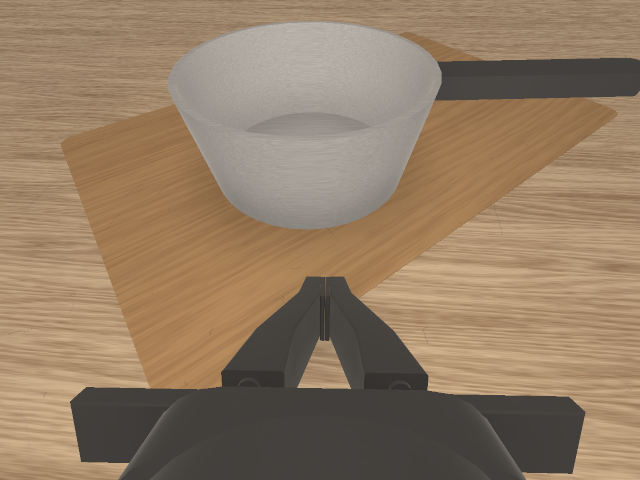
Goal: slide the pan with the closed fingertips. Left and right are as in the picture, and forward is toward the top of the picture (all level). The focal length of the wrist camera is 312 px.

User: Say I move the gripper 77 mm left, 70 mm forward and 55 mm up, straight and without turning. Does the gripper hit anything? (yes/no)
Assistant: yes
